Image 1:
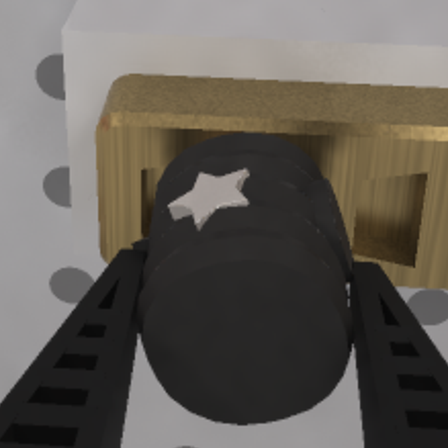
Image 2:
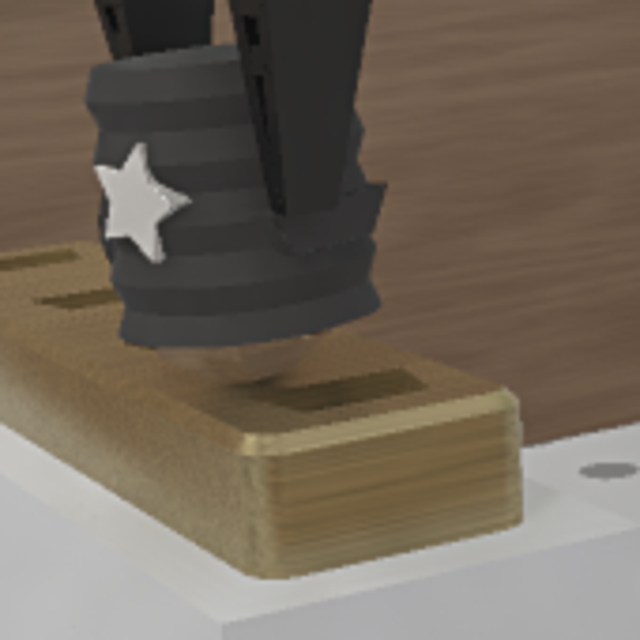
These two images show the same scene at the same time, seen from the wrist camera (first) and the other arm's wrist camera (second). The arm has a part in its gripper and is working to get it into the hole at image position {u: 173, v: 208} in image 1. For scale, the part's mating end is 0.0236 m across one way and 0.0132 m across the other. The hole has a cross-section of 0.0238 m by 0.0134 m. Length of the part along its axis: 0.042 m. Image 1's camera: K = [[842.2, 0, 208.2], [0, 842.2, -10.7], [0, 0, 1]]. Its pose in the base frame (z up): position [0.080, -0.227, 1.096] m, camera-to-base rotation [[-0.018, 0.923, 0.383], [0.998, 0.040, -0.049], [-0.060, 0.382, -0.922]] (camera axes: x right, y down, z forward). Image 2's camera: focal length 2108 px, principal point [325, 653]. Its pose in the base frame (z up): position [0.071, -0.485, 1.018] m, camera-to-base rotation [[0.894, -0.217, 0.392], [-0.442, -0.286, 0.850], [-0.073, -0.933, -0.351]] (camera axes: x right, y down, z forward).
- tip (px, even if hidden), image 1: [244, 189]
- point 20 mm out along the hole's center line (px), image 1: [162, 275]
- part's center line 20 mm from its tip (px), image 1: [244, 253]
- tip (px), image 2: [257, 373]
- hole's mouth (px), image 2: [346, 391]
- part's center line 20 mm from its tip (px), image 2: [239, 225]
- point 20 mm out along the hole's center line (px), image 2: [335, 238]
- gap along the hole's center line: 0.08 cm
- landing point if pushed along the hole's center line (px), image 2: [257, 379]
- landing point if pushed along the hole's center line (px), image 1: [244, 187]
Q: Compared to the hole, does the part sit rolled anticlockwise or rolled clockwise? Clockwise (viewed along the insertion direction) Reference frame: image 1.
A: anticlockwise
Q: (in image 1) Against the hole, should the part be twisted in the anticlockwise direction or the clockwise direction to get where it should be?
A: clockwise
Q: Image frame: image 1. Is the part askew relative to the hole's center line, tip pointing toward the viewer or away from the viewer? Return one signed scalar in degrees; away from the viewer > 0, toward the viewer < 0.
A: 2
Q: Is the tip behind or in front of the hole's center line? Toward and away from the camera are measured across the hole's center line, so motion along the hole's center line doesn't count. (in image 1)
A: in front
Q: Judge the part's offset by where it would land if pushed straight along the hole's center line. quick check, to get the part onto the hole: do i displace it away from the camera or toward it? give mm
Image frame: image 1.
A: away from the camera, 7.1 mm
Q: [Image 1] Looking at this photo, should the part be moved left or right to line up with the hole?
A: It should be moved left.
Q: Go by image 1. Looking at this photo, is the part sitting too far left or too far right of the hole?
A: It's sitting too far right.
